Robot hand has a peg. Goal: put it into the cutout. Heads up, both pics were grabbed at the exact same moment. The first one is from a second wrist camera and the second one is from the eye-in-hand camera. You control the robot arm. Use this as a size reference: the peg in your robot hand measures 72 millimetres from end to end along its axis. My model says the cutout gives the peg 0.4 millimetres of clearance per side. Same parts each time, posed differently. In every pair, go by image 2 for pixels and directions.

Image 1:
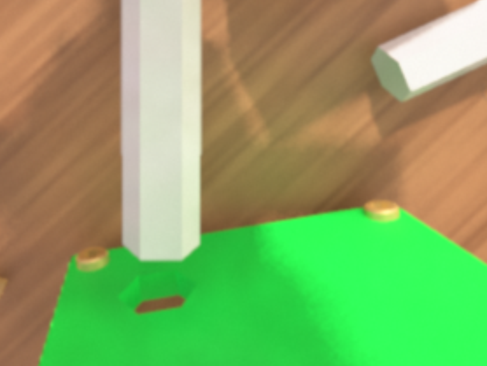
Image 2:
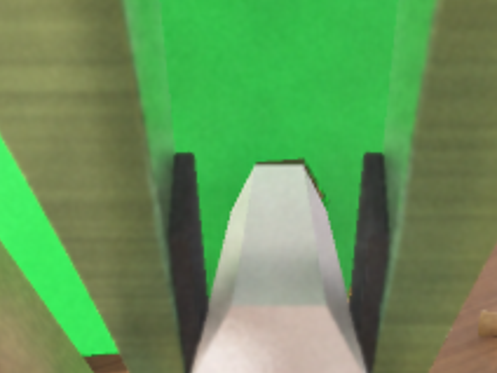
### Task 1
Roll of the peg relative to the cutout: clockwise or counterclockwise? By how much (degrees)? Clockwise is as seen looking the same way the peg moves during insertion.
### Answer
clockwise, 3°
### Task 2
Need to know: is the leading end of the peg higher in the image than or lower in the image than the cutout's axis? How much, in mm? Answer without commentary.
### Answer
higher, 0.8 mm
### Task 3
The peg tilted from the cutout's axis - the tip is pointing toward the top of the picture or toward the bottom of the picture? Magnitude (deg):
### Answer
0°
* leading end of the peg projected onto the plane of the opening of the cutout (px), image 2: (270, 200)

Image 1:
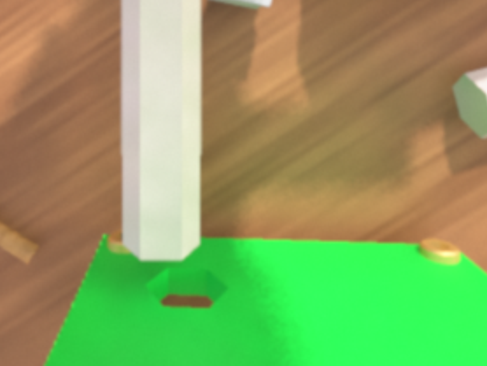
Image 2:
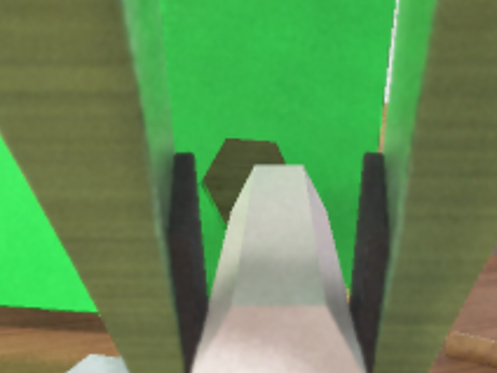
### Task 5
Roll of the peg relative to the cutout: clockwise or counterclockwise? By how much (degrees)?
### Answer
counterclockwise, 4°
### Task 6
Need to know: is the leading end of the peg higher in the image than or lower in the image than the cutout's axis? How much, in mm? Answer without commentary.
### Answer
lower, 2.2 mm
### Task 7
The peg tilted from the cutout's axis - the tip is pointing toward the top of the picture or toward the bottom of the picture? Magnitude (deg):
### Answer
0°
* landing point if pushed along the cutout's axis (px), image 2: (278, 203)

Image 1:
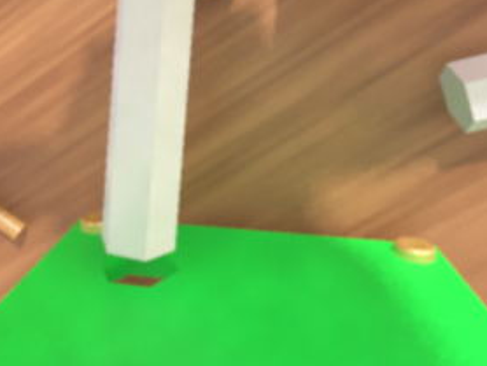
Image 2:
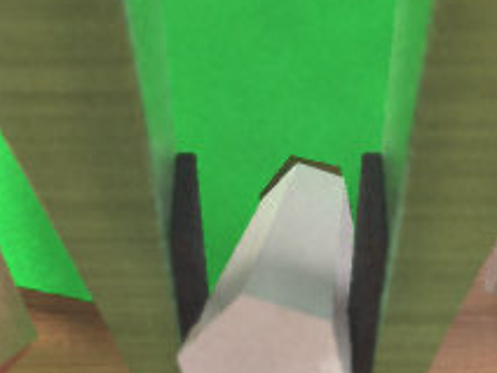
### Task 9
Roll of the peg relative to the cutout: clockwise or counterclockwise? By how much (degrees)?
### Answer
clockwise, 5°
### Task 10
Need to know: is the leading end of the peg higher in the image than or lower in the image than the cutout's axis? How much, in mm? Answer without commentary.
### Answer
lower, 0.2 mm
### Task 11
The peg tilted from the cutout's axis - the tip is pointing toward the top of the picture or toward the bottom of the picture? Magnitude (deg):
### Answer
0°
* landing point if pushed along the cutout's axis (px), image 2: (307, 208)
